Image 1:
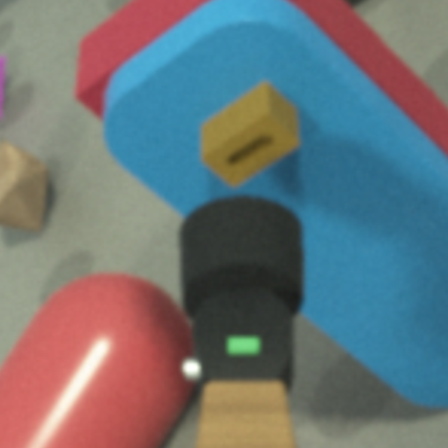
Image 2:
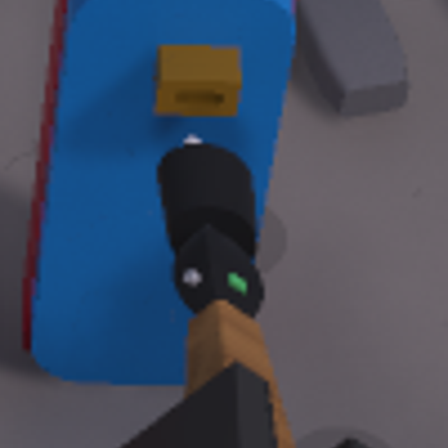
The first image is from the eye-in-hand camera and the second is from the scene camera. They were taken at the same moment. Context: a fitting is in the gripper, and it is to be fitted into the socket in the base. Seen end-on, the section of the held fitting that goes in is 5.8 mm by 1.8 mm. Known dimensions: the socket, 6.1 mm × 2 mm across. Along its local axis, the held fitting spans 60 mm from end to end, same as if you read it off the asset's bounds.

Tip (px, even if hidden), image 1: (240, 205)
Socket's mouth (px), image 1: (250, 151)
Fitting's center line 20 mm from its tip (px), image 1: (243, 334)
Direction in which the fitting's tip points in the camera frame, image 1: [0.00, -0.64, 0.77]
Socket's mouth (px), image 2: (197, 98)
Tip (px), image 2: (201, 150)
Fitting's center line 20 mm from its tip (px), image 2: (216, 269)
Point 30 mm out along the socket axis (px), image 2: (206, 286)
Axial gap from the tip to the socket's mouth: 10.2 mm
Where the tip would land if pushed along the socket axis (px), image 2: (198, 87)
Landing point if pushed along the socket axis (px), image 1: (238, 142)
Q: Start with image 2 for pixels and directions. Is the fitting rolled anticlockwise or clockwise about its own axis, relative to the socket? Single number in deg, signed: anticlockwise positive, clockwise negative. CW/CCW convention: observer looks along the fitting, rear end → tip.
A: -40
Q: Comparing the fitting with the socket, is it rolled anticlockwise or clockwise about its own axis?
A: Clockwise
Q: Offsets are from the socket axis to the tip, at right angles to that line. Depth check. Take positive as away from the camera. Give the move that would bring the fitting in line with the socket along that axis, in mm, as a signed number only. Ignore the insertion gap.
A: +1.8
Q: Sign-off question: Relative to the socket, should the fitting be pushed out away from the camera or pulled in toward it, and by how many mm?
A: Out away from the camera, 1.8 mm
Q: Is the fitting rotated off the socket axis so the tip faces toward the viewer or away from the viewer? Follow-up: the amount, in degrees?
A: Away, 3 degrees
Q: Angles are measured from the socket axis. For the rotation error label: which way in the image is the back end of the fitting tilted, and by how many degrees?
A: Right, 3°
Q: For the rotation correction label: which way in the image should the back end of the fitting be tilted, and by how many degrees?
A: Left, 3°
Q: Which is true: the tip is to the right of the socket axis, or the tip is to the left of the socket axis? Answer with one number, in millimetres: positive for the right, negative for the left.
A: 0.1
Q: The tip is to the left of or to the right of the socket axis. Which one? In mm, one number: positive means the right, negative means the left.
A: 0.1
